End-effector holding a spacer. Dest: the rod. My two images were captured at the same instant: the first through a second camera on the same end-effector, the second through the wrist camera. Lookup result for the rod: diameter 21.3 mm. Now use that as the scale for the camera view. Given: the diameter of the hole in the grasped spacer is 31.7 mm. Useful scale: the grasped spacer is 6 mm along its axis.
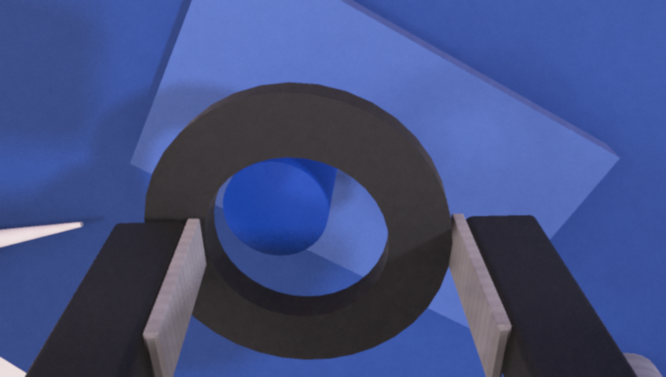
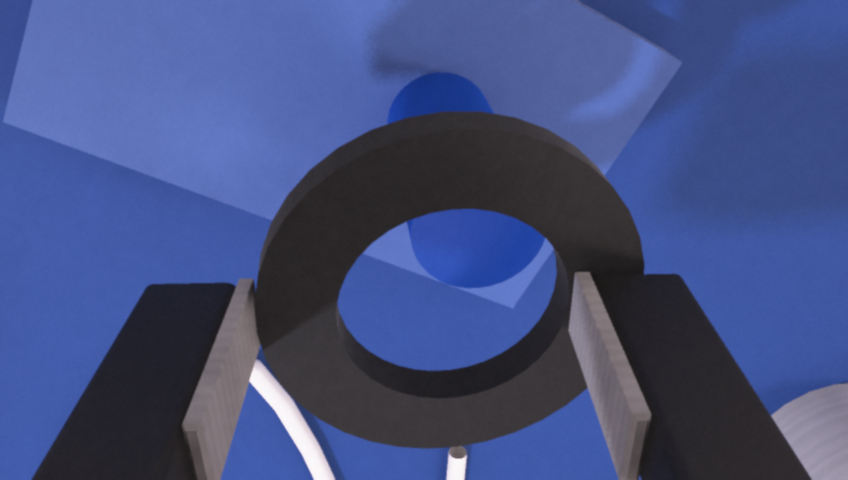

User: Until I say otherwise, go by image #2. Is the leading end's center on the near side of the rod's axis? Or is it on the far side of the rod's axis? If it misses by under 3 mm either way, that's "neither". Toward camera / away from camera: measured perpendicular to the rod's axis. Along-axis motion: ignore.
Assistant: neither
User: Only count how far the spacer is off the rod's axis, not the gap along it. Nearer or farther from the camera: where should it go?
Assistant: nearer
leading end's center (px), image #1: (300, 225)
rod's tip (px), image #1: (275, 210)
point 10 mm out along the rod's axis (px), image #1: (265, 236)
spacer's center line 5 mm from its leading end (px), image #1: (296, 239)
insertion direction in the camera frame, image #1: [0.08, -0.45, 0.89]
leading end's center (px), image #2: (447, 286)
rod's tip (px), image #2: (479, 231)
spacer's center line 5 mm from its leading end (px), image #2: (453, 307)
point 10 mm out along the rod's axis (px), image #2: (493, 267)
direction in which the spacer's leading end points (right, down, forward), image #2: [-0.12, -0.53, 0.84]
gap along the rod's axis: 10 mm
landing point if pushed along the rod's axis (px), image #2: (437, 249)
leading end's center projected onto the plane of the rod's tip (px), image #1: (307, 199)
